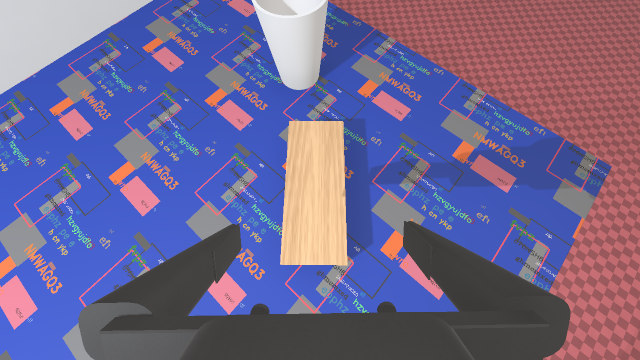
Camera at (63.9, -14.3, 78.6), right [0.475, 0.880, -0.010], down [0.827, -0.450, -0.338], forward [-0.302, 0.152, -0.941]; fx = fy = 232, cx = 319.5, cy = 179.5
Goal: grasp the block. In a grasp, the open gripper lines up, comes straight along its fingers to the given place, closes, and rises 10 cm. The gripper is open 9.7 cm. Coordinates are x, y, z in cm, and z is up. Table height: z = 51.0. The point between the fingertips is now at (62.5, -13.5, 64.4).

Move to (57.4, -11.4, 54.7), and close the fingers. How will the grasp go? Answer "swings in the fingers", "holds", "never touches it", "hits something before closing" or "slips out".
holds
